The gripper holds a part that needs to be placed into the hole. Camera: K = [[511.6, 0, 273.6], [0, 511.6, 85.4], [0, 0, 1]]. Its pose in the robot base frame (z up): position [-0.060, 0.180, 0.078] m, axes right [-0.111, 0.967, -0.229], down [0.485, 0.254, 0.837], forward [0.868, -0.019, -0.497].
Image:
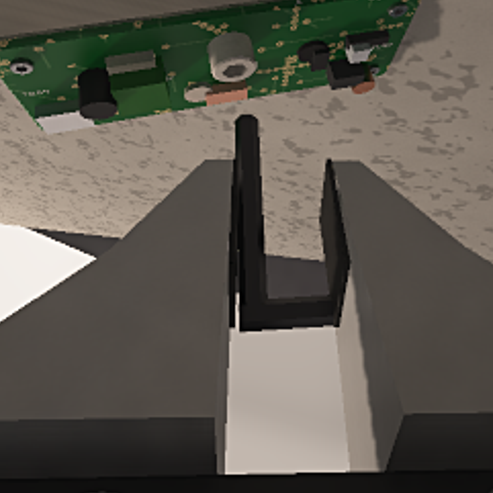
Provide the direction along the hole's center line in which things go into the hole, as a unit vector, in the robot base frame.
[0.02, -0.44, -0.90]
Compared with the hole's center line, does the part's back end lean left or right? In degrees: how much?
9 degrees left
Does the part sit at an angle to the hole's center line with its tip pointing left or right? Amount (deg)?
9 degrees right
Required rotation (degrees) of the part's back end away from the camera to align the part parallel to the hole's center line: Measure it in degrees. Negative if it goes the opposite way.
4
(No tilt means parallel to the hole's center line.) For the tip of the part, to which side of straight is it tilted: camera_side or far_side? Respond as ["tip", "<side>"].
["tip", "far_side"]
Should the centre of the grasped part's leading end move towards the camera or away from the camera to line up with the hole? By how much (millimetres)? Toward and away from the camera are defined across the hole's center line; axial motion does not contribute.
0.9 mm away
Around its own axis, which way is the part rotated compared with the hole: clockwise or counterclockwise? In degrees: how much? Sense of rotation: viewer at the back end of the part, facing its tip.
Hard to tell from this view: probably between 5 degrees clockwise and 35 degrees counterclockwise. A closer look or another angle would help.
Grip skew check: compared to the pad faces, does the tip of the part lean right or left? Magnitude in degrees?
3 degrees left
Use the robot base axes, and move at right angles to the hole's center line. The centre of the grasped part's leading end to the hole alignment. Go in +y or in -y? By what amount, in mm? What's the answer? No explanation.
0.0 mm
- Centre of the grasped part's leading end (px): [246, 118]
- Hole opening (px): [235, 71]
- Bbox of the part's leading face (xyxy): [235, 113, 257, 123]
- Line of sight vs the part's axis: 61 degrees
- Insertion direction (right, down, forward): [-0.22, -0.85, 0.47]
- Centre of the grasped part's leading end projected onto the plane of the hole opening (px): [235, 68]
